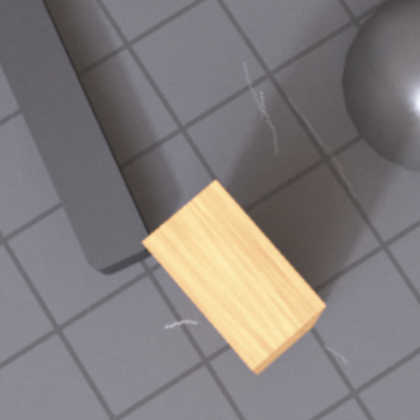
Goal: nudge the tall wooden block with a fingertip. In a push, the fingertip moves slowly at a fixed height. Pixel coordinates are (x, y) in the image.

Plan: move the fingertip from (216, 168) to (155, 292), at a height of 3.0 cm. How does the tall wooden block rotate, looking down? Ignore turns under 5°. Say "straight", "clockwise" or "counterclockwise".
counterclockwise

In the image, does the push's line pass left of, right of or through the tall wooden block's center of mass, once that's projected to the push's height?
Left of it

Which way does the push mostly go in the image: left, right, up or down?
down
